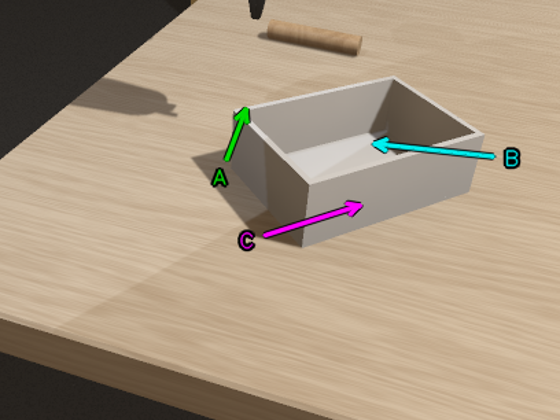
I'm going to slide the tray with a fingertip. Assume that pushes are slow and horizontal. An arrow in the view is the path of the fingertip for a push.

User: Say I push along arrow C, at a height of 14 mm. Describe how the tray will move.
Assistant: It slides, and turns counterclockwise by about 20° (seen from above).
